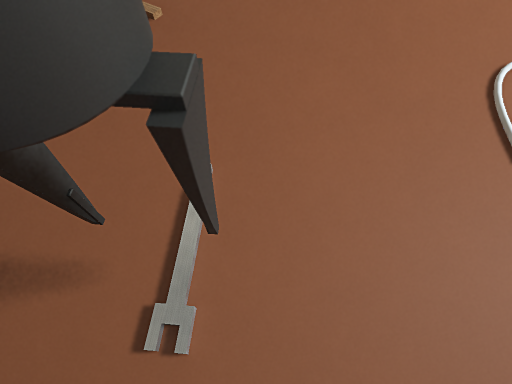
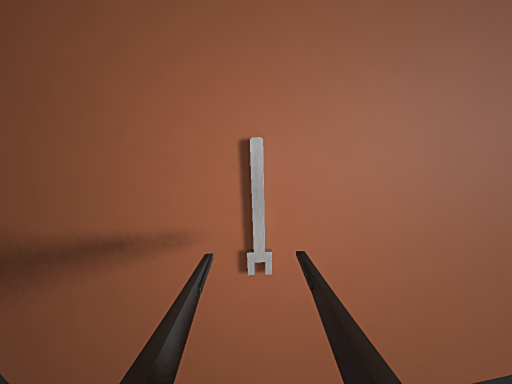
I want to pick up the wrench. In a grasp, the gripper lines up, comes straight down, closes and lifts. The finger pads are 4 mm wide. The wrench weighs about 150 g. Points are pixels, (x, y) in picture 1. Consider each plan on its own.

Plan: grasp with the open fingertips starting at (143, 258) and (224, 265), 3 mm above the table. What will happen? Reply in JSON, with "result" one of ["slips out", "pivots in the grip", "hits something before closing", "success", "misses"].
{"result": "success"}

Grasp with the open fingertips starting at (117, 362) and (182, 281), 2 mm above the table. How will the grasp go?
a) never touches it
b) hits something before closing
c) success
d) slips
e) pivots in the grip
b

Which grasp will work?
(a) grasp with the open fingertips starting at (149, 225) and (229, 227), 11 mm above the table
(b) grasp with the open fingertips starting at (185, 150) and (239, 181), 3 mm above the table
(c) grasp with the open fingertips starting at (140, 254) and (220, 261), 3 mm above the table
(c)
